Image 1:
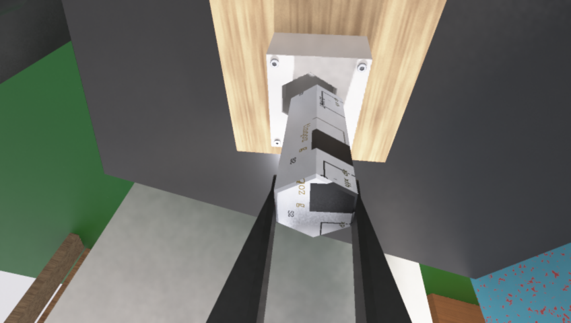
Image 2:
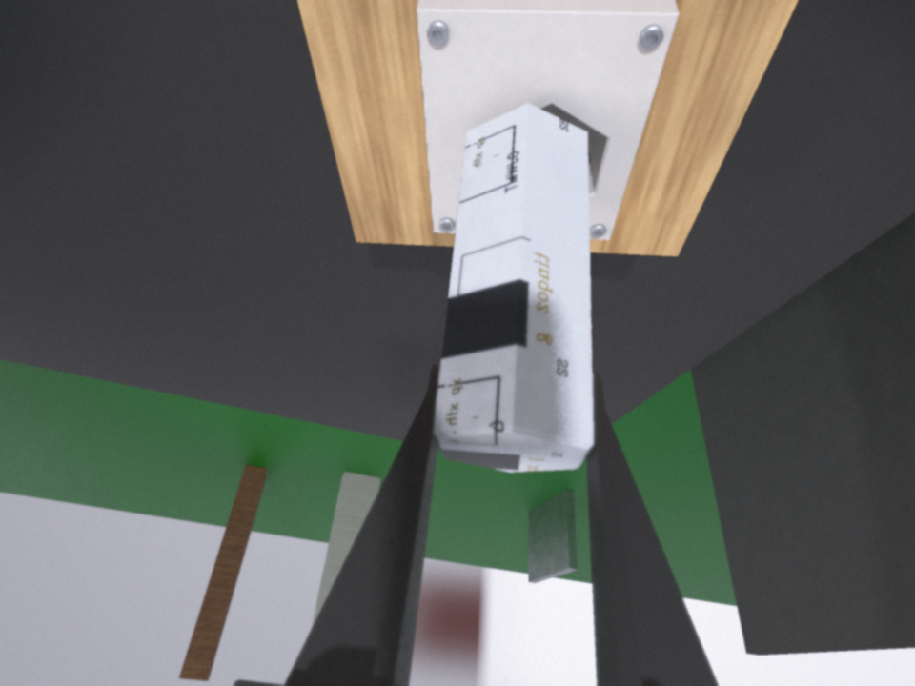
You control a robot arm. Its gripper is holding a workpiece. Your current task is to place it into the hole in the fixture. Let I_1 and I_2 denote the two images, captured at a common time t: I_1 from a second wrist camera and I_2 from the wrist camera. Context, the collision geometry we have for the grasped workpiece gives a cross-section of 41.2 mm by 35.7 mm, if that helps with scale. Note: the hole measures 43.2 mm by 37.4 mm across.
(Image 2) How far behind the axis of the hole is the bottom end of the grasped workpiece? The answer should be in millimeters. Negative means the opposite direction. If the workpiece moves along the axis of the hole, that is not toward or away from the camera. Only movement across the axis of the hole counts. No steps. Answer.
-7.0
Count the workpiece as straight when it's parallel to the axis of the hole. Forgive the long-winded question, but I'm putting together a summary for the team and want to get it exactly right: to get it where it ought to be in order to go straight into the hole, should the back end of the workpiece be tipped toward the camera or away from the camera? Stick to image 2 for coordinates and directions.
Toward
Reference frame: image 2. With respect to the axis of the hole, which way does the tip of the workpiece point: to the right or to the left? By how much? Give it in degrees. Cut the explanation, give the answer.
Right, 2 degrees
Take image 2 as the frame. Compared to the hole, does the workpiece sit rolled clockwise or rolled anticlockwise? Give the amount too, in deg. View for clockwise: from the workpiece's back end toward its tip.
Anticlockwise, 3 degrees
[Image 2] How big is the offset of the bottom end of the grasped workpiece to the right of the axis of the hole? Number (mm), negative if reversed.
-5.7
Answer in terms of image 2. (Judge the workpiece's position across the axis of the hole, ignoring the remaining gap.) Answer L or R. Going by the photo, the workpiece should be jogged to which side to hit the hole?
R
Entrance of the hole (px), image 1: (307, 100)
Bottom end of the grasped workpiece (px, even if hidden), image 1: (315, 111)
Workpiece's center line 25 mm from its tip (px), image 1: (315, 128)
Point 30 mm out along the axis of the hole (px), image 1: (305, 126)
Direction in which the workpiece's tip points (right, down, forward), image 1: [0.10, -0.61, 0.79]
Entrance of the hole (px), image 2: (543, 165)
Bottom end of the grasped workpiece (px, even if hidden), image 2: (525, 154)
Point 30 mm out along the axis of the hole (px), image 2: (544, 230)
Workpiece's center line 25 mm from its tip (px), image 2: (522, 217)
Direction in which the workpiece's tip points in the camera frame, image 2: [0.09, -0.90, 0.43]
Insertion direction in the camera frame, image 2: [0.08, -0.82, 0.56]
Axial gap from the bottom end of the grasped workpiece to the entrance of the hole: 2.9 mm
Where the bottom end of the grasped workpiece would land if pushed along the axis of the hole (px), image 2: (525, 148)
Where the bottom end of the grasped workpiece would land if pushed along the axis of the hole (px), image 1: (316, 108)
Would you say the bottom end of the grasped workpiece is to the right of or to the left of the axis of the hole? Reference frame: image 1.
Right
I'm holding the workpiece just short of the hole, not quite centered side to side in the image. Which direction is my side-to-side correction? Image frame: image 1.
Leftward.
